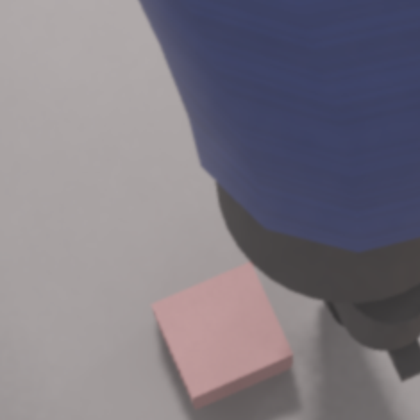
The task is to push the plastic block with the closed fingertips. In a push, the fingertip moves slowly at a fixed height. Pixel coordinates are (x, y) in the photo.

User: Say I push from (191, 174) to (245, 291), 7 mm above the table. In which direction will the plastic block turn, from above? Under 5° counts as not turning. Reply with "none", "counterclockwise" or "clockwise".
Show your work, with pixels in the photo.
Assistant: In the photo, it goes mostly down.
The center of mass is at (222, 336).
The push's line passes right of the center of mass.
Pushing down, right of the center of mass, turns it clockwise.
Answer: clockwise
